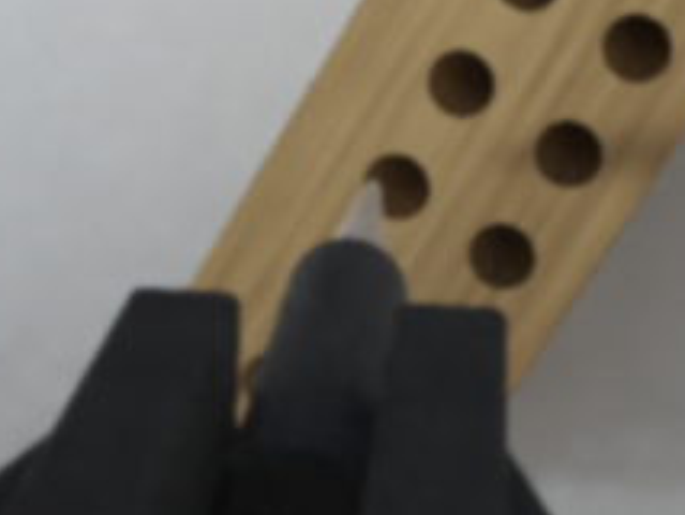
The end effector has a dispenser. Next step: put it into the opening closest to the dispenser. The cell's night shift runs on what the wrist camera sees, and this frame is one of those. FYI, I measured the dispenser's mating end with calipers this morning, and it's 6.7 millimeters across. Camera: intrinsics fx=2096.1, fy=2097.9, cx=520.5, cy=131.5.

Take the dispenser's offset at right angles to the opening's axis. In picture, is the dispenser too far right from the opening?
Yes
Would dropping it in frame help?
Yes
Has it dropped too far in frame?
No
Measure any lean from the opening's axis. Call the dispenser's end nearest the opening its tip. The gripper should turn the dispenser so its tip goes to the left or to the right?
So the tip goes to the right.
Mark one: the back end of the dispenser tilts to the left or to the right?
right
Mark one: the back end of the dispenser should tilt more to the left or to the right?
left
